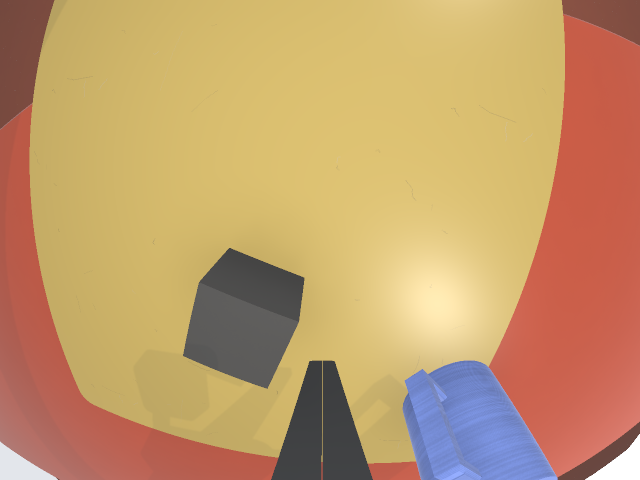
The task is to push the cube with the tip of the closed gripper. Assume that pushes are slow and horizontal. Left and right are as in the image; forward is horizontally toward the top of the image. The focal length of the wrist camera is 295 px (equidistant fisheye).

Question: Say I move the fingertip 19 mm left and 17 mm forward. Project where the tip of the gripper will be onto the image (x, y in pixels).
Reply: (277, 332)

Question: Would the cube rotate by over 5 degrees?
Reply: Yes

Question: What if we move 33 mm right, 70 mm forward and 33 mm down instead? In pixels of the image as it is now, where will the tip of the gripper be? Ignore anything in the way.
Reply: (392, 192)

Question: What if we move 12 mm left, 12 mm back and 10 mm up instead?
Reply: (293, 397)

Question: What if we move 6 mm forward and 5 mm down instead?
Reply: (322, 346)
